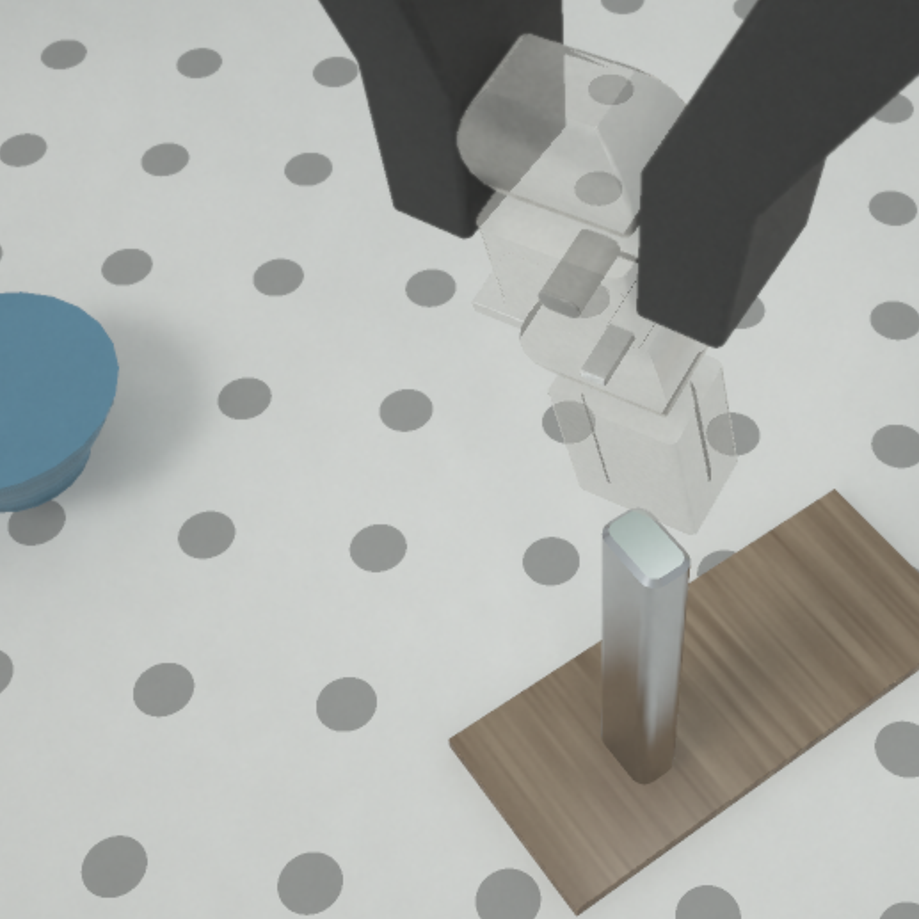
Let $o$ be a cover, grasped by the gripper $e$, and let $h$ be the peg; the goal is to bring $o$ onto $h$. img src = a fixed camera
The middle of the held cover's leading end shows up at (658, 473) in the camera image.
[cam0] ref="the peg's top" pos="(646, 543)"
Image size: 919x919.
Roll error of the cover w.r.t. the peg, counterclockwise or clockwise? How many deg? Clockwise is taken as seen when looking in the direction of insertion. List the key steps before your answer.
Across its leading end, its midline runs from (600, 449) to (717, 498)
Matched to the peg, that would run from (618, 430) to (700, 518)
So it's rolled about 24° counterclockwise
=> counterclockwise, 24°
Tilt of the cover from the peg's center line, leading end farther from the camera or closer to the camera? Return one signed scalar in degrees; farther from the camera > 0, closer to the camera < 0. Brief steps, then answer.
Leading end at (658, 473)
50 mm back along its center line: (598, 232)
If it were straight, that would be at (672, 191)
The difference has a component of 38.3 px closer to the camera
At about 7.12 px/mm, that's 38.3 / 7.12 = 5.4 mm
Its top leans asin(5.4 / 50) = 6° that way, so its leading end points farther from the camera
=> 6
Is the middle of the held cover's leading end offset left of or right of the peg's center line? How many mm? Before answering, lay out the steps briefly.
Leading end at (658, 473), peg at (646, 543)
Gap along the axis ≈ 18.8 mm
Pushed straight on, it lands at (654, 553)
Its miss has a component of 8.3 px right
Scale that way ≈ 7.38 px/mm
Offset = 8.3 / 7.38 = 1.1 mm
=> right, 1.1 mm
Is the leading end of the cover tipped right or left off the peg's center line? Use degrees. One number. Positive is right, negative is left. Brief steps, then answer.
Leading end at (658, 473)
50 mm back along its center line: (598, 232)
If it were straight, that would be at (672, 191)
The difference has a component of 71.4 px left
At about 9.86 px/mm, that's 71.4 / 9.86 = 7.2 mm
Its top leans asin(7.2 / 50) = 8° that way, so its leading end points right
=> 8
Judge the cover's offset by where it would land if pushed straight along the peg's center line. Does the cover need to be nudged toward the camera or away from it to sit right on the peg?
Away from it
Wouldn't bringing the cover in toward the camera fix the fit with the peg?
No
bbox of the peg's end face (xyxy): [610, 511, 682, 577]
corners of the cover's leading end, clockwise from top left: (623, 411), (740, 459), (694, 538), (576, 487)
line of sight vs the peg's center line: 33°
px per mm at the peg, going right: 7.4
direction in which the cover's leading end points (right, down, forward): [0.14, 0.52, 0.84]
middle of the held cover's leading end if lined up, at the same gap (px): (649, 463)
